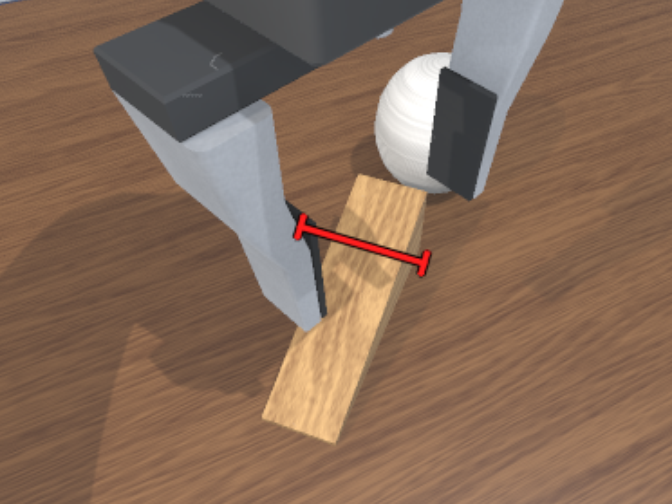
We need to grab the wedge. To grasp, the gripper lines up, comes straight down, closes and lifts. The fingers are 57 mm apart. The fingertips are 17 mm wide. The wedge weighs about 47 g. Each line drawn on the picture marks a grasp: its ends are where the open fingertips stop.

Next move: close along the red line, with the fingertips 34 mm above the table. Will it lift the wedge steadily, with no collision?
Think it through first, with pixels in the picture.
Open fingertips: [300, 226] and [424, 263]
Way in: clear.
Between the pads: nothing. They close 6 mm short of it.
Answer: No.
